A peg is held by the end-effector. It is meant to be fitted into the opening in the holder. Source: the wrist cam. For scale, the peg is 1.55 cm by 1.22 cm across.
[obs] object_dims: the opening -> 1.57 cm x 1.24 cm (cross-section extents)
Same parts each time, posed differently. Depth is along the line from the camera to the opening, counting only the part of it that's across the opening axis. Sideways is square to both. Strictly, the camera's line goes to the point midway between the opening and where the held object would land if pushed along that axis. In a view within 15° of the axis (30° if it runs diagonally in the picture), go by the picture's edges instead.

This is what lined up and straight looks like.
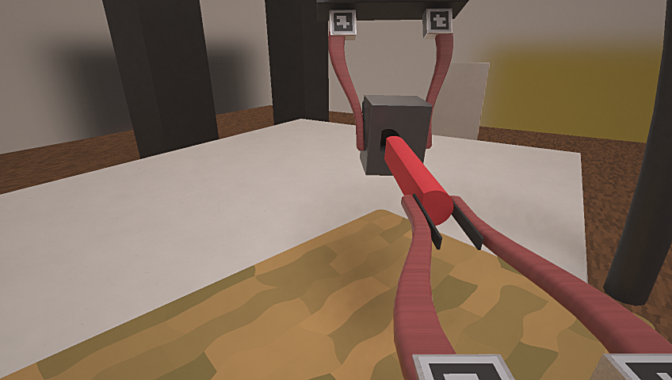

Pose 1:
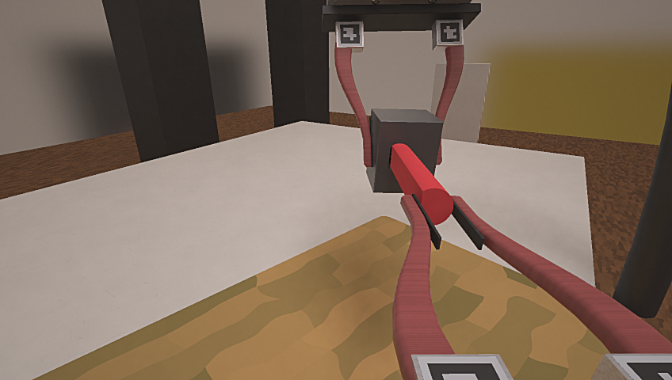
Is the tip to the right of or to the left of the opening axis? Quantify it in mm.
right, 0.1 mm

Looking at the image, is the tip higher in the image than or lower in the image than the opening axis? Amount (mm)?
higher, 2.6 mm
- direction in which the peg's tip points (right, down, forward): [0.03, -0.36, 0.93]
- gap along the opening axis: 4.0 mm

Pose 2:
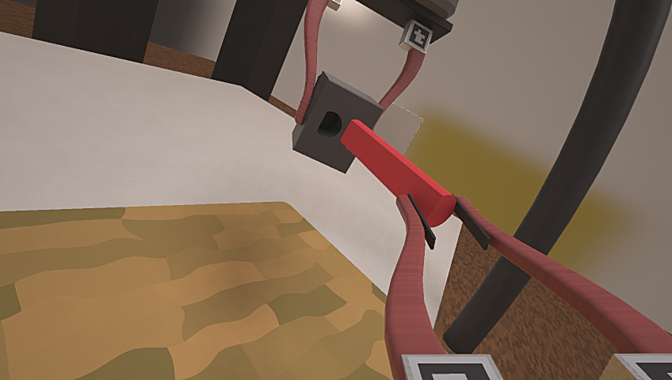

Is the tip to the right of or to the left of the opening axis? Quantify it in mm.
right, 9.6 mm

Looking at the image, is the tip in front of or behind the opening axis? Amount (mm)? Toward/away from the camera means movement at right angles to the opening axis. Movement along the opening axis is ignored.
behind, 5.7 mm
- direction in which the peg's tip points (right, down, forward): [-0.40, -0.54, 0.74]
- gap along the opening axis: 14.3 mm

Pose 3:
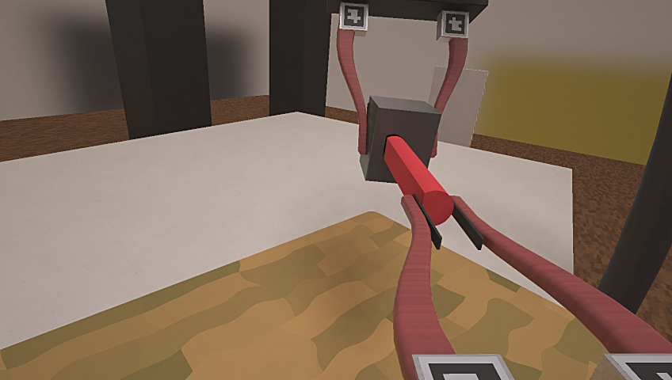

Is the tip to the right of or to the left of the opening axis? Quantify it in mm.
0.0 mm

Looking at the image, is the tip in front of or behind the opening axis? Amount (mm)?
0.0 mm
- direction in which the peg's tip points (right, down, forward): [-0.02, -0.42, 0.91]
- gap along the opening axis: 3.6 mm

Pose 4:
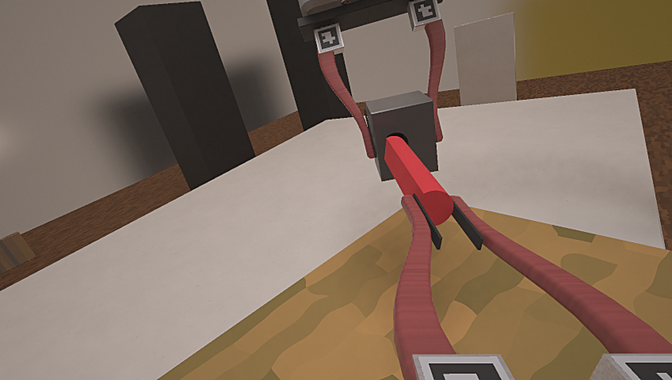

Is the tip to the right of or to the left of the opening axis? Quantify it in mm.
left, 2.6 mm

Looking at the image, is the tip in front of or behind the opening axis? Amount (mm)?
in front, 3.8 mm
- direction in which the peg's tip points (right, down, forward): [-0.02, -0.42, 0.91]
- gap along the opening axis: 13.8 mm

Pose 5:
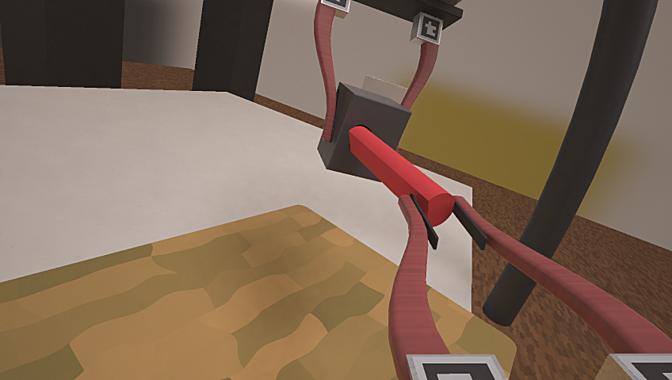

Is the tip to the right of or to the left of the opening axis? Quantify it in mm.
left, 2.3 mm

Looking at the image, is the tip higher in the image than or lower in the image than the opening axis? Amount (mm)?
higher, 0.6 mm
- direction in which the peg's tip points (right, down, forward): [-0.35, -0.49, 0.80]
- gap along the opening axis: 3.5 mm

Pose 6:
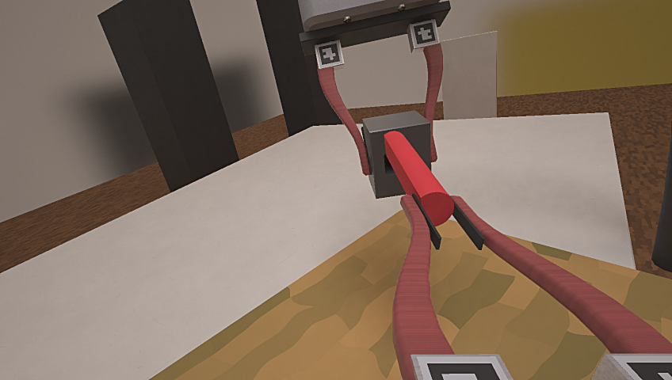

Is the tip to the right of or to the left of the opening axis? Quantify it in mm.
left, 3.1 mm

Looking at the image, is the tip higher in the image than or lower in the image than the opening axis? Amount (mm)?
higher, 16.1 mm
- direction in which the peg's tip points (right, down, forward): [-0.03, -0.46, 0.89]
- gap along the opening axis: 11.1 mm

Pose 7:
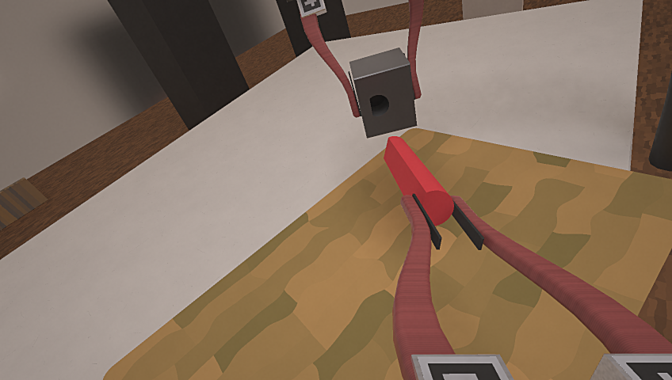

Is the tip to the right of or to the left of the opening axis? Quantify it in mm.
right, 0.5 mm

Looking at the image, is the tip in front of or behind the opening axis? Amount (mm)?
behind, 5.2 mm
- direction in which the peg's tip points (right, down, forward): [-0.02, -0.42, 0.91]
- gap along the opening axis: 48.3 mm
